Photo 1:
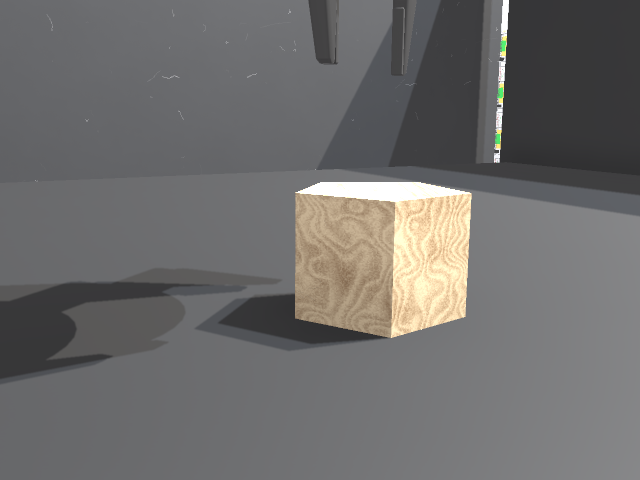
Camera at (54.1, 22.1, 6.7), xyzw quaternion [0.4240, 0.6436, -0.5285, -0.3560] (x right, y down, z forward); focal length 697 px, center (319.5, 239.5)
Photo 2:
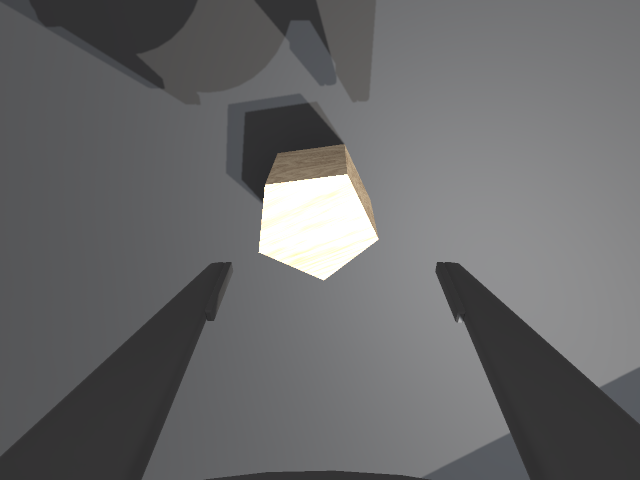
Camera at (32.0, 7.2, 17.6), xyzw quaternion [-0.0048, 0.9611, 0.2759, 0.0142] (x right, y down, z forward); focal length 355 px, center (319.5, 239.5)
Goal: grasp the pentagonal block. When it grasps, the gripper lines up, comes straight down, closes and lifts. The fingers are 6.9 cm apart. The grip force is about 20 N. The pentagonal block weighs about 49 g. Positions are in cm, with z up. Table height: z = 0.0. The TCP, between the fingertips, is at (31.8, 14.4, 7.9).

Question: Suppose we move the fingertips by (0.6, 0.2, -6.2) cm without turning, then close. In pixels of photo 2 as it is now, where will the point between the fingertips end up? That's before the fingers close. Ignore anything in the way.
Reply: (320, 194)

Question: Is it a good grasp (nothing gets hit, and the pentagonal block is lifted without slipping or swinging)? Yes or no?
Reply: Yes
